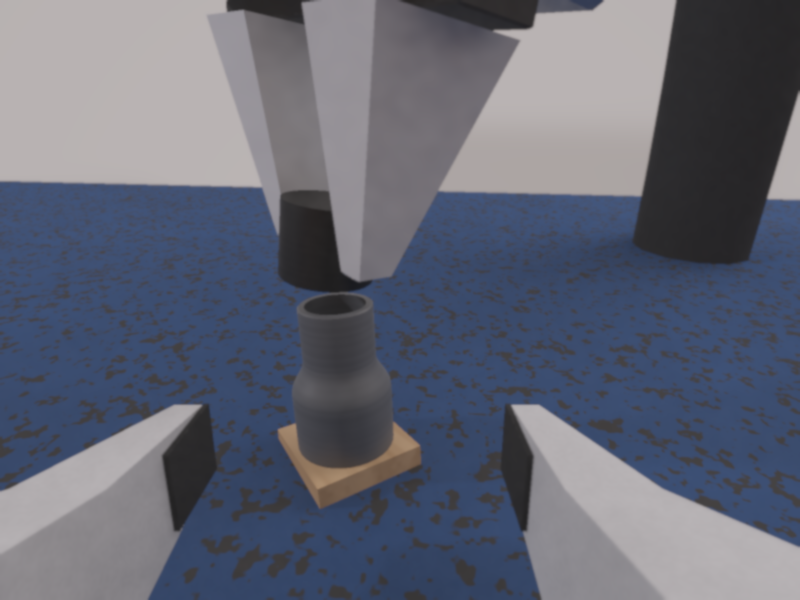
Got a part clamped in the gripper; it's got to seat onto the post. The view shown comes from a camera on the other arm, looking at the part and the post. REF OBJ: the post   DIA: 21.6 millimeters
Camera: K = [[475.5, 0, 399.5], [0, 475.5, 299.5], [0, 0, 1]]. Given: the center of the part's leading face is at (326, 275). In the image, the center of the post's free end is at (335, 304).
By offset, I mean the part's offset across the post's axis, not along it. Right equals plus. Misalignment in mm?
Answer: -2 mm

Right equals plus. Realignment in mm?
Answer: 2 mm

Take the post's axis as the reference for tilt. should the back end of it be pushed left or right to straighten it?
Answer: left

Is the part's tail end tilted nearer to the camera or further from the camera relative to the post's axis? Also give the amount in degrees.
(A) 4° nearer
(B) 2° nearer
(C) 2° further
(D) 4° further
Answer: A

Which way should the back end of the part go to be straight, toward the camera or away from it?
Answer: Away from the camera, by 4°.

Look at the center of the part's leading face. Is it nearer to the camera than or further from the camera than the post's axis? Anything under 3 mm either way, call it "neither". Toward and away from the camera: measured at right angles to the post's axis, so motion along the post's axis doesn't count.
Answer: neither

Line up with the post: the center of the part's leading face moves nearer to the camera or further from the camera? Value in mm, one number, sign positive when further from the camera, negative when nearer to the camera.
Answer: -1

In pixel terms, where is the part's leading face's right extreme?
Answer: (372, 278)

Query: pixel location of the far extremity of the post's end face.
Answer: (333, 292)

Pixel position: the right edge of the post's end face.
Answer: (371, 300)

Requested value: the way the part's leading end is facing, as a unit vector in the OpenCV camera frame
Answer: [-0.12, 0.92, 0.37]

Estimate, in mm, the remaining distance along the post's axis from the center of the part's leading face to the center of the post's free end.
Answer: 8 mm

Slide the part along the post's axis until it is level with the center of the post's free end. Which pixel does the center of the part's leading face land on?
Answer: (328, 303)

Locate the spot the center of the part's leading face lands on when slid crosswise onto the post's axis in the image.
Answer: (332, 276)

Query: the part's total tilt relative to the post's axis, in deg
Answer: 10°
